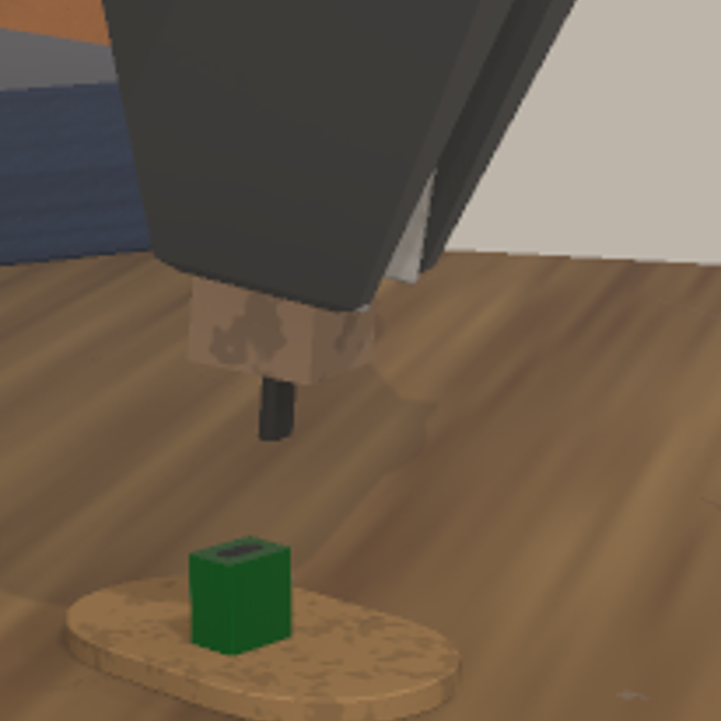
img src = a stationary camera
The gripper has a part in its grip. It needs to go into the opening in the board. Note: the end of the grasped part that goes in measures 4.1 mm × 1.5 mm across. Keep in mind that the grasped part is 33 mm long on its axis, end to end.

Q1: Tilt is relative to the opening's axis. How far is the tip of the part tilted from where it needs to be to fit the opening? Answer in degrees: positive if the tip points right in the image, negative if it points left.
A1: -5°
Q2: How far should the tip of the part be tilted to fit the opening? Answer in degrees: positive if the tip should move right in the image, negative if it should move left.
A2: +5°
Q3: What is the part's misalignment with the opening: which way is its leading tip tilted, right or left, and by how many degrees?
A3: Left, 5 degrees
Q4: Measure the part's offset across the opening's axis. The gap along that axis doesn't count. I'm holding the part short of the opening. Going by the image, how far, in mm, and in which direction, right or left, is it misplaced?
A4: 3 mm, right
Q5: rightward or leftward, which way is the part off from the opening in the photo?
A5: rightward
